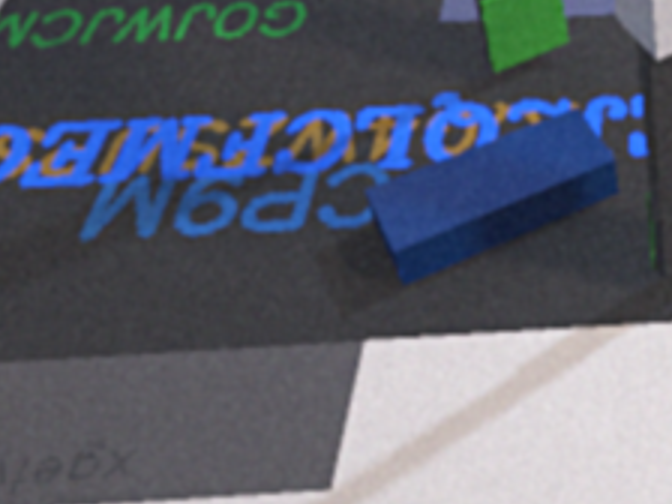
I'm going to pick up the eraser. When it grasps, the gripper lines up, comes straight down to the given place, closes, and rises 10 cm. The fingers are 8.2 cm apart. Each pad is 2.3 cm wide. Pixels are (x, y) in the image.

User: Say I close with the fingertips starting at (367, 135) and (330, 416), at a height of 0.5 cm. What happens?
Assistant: It slips out as the fingers close.
